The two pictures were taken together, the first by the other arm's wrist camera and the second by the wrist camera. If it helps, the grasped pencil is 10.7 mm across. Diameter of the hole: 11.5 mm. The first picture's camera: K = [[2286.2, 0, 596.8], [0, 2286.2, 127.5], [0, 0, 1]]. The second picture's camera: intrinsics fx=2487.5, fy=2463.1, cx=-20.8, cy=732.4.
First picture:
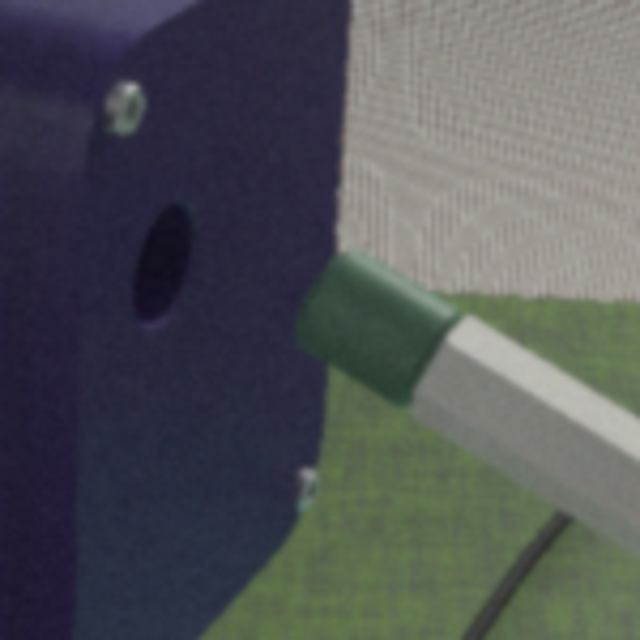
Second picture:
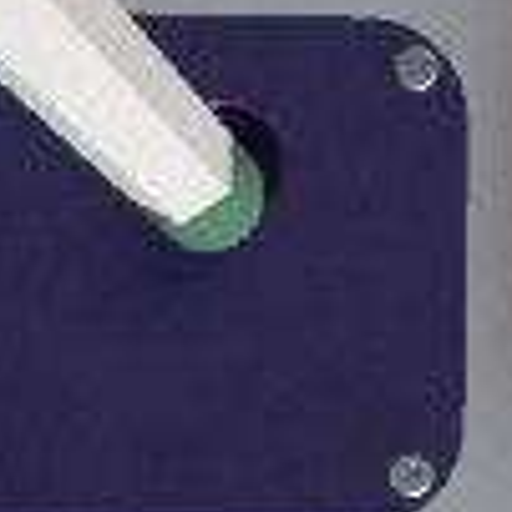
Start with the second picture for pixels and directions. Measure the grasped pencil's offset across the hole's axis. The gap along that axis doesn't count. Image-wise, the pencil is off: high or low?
Low

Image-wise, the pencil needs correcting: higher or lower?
Higher

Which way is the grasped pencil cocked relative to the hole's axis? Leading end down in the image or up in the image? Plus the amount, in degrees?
1° down

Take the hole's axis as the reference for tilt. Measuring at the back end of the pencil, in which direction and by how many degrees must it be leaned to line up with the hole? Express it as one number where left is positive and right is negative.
-18°

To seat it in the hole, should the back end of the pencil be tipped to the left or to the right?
right

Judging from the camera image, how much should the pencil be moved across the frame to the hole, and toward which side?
2.6 mm toward the right

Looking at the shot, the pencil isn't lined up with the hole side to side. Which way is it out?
Left
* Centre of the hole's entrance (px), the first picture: [167, 264]
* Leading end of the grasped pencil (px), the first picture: [321, 291]
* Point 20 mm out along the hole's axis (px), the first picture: [366, 318]
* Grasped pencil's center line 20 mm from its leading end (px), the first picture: [502, 404]
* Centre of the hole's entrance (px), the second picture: [226, 160]
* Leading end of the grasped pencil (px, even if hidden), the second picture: [212, 199]
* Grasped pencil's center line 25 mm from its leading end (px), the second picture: [148, 134]
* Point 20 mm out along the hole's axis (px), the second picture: [248, 111]
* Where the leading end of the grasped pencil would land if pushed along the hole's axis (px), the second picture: [201, 226]
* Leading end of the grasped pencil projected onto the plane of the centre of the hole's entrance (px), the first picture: [202, 260]

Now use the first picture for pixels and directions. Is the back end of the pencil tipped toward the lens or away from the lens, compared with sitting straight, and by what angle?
Away from the lens, 8°
